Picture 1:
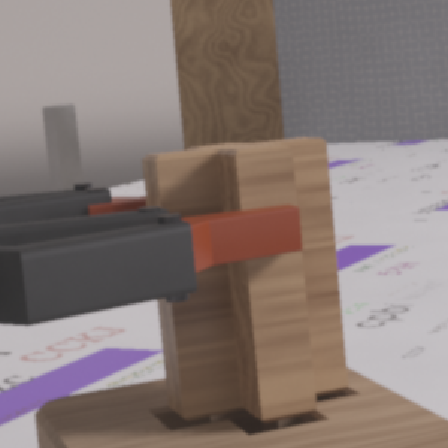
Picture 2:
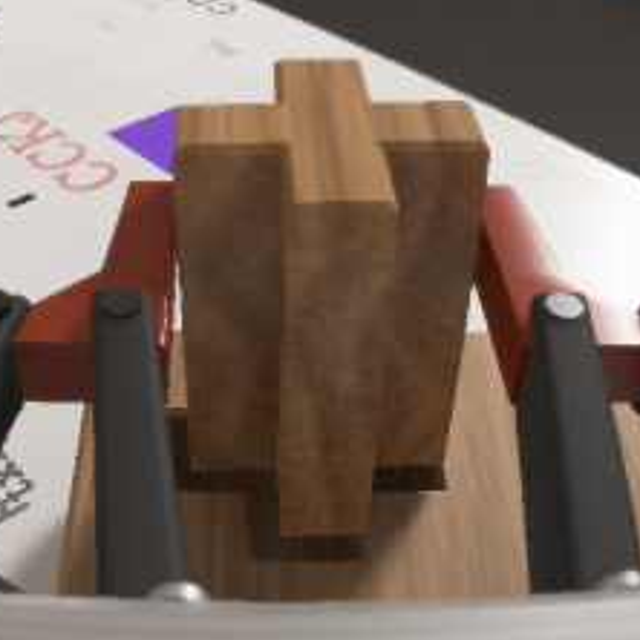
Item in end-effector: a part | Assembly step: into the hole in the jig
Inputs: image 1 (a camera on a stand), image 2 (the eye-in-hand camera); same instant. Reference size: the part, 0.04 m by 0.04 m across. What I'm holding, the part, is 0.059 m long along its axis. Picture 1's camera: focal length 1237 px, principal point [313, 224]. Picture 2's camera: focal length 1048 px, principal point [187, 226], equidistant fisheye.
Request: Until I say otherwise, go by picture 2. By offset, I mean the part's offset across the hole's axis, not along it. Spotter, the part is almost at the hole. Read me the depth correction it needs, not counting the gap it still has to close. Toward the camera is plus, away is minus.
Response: +1 mm
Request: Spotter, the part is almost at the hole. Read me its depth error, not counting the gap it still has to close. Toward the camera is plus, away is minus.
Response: -1 mm
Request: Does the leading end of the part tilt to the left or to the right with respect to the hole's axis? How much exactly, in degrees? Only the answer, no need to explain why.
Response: Right, 2°
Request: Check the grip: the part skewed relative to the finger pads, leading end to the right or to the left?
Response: Right
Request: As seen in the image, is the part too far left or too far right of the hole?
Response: Too far right
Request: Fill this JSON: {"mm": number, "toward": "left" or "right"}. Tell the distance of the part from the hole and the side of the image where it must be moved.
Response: {"mm": 2, "toward": "left"}
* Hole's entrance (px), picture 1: [254, 401]
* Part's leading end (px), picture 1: [259, 400]
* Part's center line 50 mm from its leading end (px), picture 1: [238, 186]
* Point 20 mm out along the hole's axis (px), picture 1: [246, 318]
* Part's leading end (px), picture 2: [315, 444]
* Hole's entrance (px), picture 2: [300, 449]
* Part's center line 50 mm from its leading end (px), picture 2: [327, 181]
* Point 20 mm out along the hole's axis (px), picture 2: [308, 358]
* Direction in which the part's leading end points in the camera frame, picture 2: [0.04, 0.83, 0.56]
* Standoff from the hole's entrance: 0.001 m
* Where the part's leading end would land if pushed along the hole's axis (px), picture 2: [315, 447]
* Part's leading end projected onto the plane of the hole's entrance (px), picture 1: [259, 404]
